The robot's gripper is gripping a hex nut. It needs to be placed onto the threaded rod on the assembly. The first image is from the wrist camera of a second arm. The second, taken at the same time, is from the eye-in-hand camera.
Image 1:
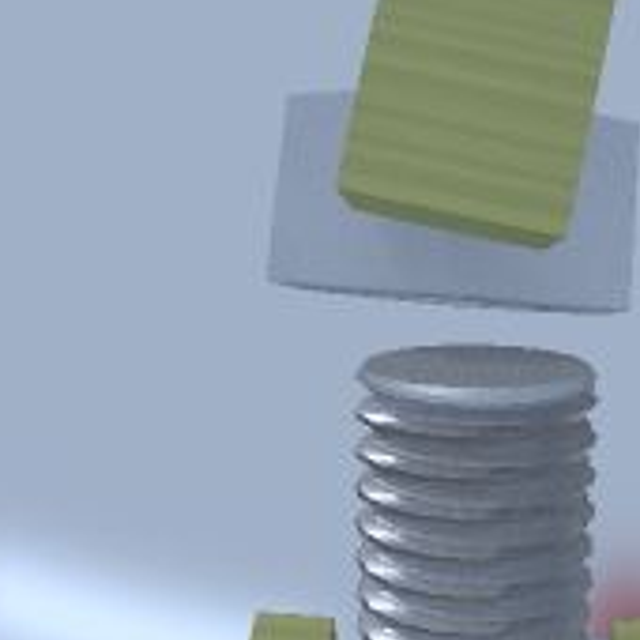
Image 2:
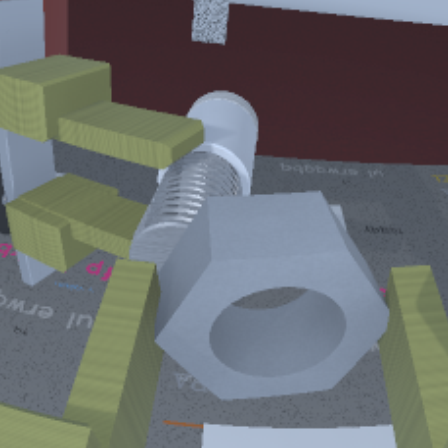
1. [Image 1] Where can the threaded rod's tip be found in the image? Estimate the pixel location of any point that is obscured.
[476, 364]
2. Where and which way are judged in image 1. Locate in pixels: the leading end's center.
[449, 301]
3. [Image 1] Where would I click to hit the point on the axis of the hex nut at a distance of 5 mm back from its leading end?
[452, 259]
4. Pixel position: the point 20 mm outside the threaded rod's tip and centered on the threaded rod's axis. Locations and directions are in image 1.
[479, 158]
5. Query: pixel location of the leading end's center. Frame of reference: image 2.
[263, 268]
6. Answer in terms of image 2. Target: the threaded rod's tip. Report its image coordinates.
[178, 266]
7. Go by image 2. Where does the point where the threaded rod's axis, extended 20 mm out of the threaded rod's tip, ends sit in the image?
[160, 323]
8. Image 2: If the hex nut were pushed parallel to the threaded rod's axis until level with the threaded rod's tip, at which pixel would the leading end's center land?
[263, 259]
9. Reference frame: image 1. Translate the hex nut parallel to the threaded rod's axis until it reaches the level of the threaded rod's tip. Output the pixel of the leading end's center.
[448, 332]
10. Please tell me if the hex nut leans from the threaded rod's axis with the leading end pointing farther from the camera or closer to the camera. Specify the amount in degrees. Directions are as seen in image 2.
closer, 2°
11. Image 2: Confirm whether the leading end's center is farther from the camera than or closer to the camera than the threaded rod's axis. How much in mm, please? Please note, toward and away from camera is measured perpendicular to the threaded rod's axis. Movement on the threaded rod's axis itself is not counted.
closer, 6.5 mm
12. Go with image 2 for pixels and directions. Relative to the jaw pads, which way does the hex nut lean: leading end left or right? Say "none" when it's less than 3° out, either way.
left
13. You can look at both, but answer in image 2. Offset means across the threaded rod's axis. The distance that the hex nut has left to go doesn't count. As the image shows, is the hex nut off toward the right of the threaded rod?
Yes
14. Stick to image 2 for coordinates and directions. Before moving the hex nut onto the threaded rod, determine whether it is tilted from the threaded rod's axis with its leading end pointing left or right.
left
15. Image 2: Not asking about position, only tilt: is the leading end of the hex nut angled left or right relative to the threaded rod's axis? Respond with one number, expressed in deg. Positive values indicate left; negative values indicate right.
10
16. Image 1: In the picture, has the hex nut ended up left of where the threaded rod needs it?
Yes
